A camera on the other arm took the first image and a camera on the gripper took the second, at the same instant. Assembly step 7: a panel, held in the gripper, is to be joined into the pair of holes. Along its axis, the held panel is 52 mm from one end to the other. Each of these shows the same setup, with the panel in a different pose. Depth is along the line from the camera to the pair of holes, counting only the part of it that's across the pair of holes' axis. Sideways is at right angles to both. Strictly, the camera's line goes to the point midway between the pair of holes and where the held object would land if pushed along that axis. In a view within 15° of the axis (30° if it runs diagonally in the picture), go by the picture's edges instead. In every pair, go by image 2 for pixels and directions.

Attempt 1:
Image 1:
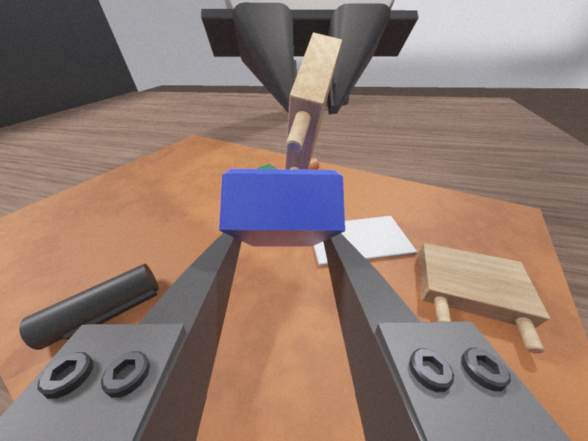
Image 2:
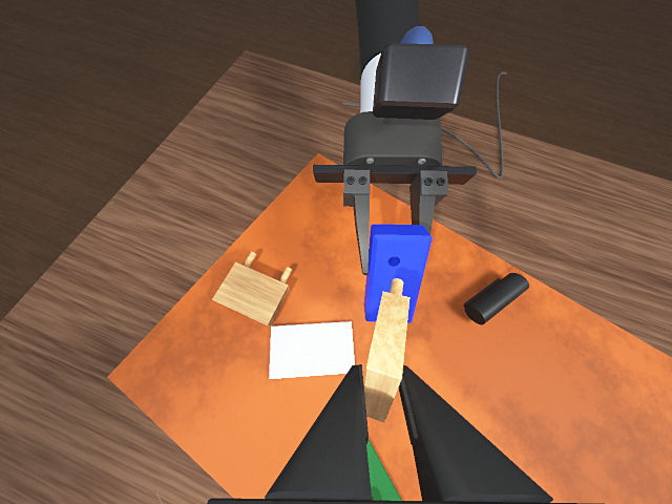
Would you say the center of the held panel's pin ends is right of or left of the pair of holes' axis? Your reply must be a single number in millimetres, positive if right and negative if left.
-0.8
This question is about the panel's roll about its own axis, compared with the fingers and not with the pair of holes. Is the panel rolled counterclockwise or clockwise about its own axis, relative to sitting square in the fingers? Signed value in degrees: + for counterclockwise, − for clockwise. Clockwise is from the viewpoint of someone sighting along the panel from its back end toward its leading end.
2
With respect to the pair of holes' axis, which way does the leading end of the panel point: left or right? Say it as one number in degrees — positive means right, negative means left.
18
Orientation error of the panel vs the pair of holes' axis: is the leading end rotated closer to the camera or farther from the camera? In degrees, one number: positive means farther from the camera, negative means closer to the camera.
-5
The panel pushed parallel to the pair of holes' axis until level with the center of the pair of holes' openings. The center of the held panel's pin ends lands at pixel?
(389, 289)

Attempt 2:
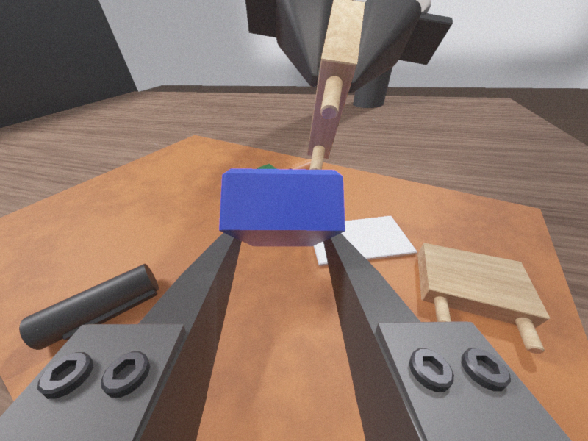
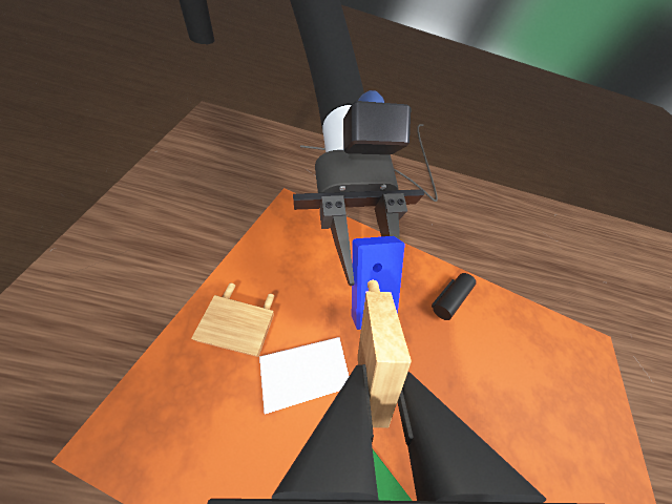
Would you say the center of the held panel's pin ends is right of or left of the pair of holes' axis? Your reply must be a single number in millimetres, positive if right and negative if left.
-9.4
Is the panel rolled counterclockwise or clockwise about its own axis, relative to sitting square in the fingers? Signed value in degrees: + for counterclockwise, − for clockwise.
-2
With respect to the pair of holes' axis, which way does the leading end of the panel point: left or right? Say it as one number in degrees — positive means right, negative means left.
15
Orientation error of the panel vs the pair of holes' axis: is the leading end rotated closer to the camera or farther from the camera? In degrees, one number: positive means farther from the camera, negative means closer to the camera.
-4
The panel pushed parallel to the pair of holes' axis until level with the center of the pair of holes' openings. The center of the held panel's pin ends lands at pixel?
(358, 289)

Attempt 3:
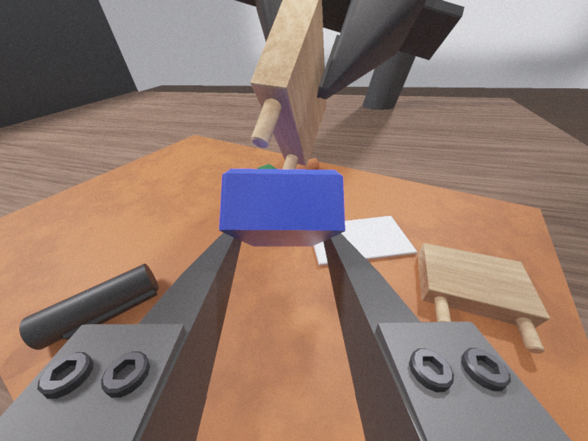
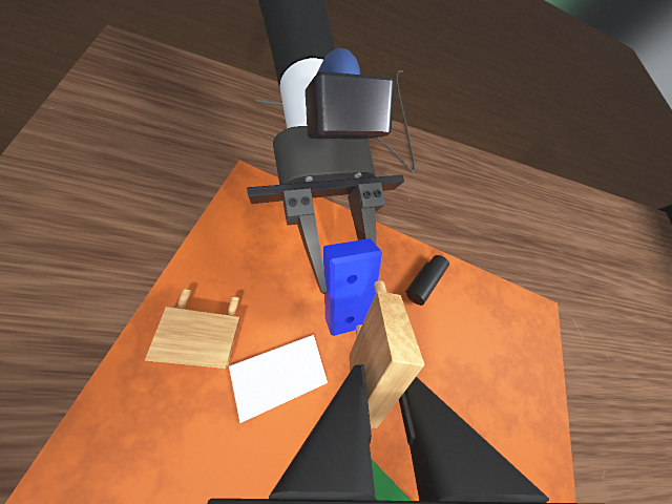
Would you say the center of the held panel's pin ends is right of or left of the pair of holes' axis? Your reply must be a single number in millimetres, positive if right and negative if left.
8.3
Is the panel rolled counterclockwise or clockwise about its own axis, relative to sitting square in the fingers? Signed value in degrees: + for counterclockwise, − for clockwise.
-13
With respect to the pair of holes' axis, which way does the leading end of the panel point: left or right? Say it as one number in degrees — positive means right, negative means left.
16
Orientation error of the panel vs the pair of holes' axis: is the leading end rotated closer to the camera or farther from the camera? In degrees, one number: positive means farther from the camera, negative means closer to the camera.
9
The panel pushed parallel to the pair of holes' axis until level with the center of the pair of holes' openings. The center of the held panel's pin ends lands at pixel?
(361, 293)

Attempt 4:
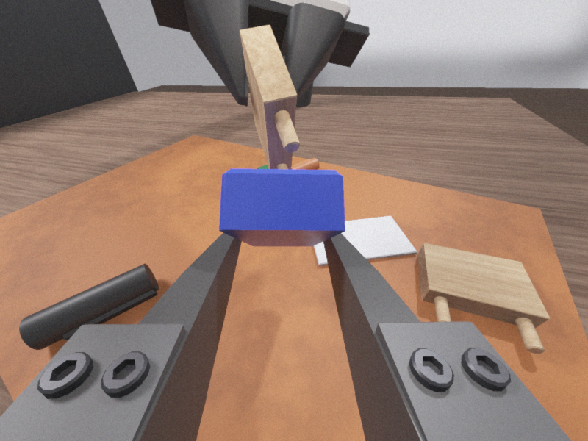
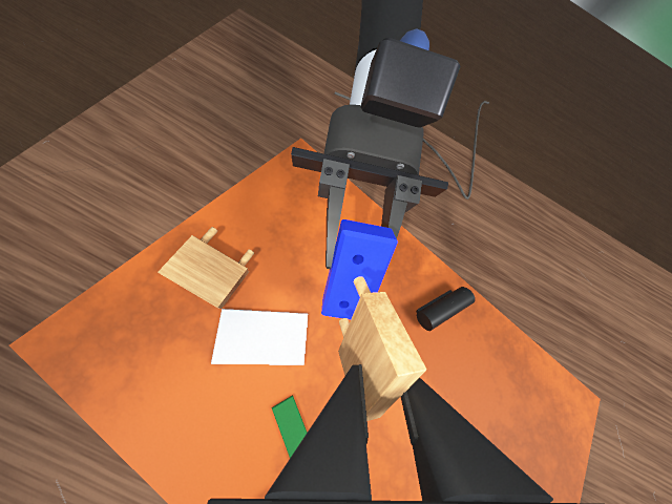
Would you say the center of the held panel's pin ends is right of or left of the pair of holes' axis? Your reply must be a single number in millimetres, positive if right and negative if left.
-1.0
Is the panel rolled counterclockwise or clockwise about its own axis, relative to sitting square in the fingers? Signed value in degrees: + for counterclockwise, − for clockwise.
-12
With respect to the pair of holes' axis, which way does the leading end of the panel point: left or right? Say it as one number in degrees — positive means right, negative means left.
-14
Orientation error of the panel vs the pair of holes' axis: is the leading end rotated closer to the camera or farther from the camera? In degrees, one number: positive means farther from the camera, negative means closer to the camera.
-11
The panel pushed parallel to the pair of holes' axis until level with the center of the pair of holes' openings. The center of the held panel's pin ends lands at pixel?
(349, 287)

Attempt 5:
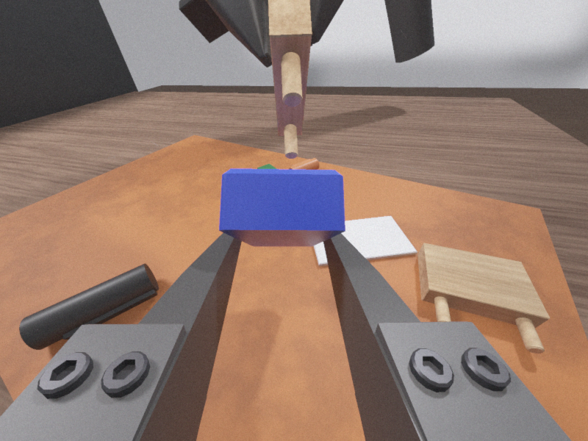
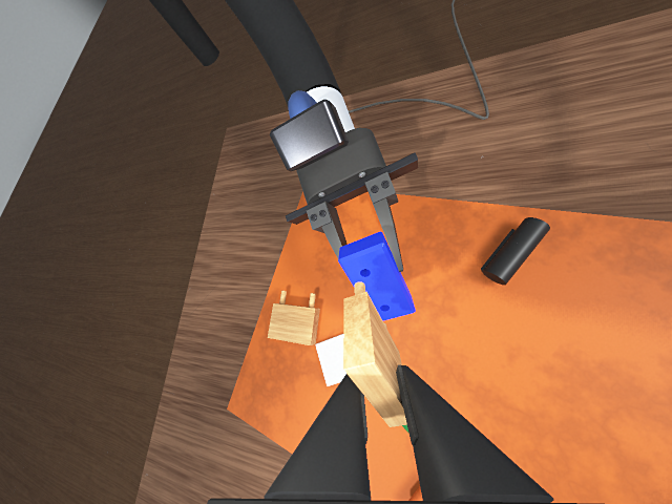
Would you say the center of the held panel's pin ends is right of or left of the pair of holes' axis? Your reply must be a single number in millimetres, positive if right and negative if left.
-3.6
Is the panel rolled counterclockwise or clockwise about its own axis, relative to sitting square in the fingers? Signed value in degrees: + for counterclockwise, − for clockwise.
26
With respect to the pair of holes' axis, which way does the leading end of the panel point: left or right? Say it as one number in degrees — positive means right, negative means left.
-2
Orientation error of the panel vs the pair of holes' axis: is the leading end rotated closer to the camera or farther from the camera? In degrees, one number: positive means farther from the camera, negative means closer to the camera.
1
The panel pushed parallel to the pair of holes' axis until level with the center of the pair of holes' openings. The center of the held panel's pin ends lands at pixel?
(369, 280)
